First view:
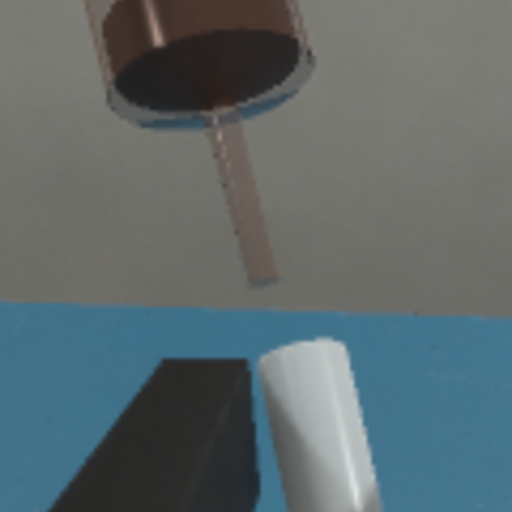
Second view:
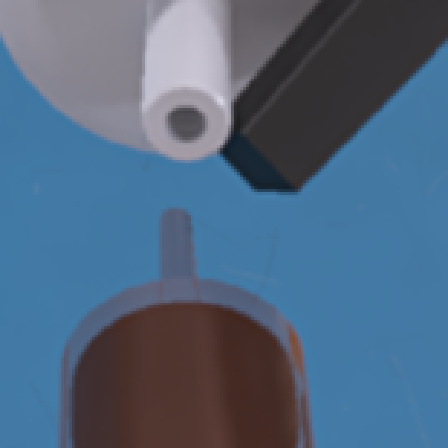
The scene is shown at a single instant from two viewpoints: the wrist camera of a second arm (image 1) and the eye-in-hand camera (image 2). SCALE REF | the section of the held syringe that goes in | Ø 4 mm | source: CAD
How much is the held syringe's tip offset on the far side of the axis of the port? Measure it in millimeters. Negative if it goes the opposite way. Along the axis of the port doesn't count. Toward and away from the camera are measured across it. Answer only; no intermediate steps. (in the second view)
5

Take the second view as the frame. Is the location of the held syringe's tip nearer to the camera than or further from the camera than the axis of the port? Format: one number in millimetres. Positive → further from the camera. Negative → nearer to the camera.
5

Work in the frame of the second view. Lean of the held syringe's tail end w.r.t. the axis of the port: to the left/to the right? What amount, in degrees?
3° right

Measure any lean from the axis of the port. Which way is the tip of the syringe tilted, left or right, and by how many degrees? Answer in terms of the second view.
Left, 3 degrees

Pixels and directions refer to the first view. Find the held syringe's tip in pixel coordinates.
(264, 282)

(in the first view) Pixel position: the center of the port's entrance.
(300, 353)

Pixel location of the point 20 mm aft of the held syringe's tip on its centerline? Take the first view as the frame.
(220, 112)

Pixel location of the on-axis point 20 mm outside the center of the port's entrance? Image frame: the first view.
(261, 174)

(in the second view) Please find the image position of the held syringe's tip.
(175, 220)

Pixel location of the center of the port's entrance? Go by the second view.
(185, 124)

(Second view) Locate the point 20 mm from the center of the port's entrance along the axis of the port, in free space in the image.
(182, 247)

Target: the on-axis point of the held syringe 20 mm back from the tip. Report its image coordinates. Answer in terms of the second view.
(181, 352)

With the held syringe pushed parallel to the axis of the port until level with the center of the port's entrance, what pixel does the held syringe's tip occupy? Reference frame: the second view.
(177, 163)

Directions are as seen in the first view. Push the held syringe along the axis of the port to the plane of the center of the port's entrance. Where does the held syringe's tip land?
(282, 367)

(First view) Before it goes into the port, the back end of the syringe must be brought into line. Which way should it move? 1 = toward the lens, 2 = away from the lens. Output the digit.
2

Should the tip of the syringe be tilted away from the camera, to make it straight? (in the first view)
No

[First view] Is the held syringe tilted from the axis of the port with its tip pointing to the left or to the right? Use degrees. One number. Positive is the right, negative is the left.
2
